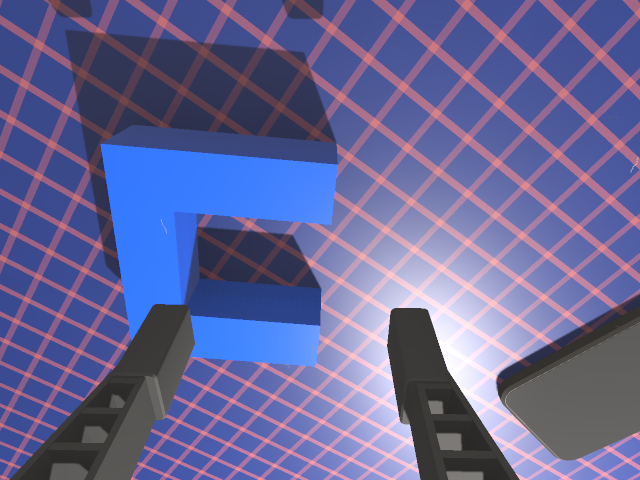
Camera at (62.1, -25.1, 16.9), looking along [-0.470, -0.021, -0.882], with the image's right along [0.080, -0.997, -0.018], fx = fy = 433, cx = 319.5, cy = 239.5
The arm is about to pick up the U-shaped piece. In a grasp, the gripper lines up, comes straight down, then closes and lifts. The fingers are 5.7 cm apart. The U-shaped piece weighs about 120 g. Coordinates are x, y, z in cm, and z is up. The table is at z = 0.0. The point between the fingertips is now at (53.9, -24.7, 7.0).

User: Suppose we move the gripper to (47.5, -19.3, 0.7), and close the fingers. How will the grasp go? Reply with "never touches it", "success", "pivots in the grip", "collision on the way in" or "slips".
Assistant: collision on the way in

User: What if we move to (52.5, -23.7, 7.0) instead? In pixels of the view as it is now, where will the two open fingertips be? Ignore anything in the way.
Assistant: (162, 357) and (348, 361)

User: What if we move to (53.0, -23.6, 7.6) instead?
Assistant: (148, 361) and (346, 365)

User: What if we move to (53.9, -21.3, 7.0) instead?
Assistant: (74, 316) and (270, 319)

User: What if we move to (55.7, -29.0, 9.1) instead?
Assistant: (349, 338) and (599, 342)

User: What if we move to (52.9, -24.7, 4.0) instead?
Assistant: (217, 294) and (374, 296)
